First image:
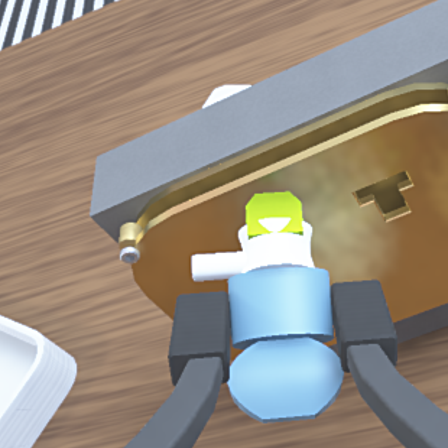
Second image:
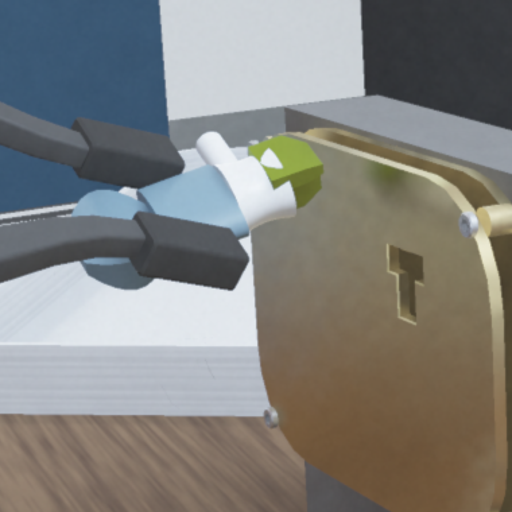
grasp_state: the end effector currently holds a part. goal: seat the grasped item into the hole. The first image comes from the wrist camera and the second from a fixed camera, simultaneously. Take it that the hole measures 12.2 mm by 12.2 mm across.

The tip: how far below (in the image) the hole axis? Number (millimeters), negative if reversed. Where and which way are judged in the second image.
-22.5
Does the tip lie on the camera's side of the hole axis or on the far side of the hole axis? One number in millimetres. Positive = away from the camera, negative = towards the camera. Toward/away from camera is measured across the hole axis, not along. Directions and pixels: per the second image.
14.9
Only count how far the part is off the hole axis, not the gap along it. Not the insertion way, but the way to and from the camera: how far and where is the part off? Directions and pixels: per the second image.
14.9 mm too far from the camera
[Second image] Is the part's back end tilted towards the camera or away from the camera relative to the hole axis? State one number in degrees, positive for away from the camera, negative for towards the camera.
10.7
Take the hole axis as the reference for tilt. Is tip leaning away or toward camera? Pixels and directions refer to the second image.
toward
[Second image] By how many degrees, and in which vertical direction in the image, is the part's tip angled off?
10.6° up
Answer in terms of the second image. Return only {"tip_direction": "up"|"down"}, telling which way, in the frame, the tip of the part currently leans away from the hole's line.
{"tip_direction": "up"}
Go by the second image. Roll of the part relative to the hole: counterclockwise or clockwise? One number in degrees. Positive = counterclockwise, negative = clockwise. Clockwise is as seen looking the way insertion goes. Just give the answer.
-24.2
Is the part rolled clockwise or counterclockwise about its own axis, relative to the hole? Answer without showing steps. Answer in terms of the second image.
clockwise
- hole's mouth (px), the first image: [388, 199]
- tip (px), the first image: [273, 201]
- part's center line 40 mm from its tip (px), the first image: [287, 393]
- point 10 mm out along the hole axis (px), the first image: [397, 232]
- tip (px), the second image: [316, 168]
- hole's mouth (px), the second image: [405, 285]
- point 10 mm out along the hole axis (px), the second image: [354, 294]
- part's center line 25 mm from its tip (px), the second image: [184, 215]
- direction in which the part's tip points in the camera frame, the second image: [0.88, -0.35, 0.31]
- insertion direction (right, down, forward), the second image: [0.85, -0.18, 0.50]
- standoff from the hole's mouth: 5.9 mm
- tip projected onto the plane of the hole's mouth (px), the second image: [346, 164]
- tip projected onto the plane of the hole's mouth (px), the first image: [270, 181]
